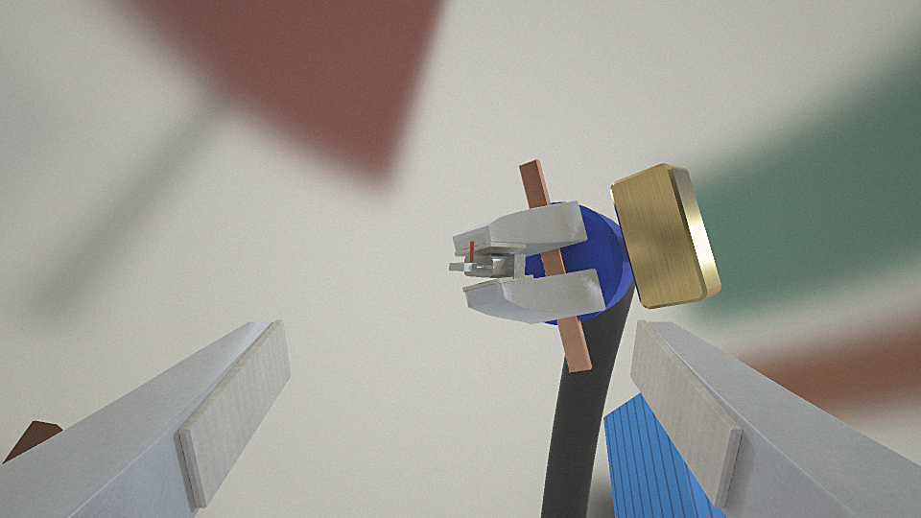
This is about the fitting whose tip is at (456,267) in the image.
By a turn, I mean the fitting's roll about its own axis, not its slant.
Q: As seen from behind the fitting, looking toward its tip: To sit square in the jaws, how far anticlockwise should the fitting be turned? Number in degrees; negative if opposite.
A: -16
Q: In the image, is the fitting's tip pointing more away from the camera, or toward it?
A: Toward
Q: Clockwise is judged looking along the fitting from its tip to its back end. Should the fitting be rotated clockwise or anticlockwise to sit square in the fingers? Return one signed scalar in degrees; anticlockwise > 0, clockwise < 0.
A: 16
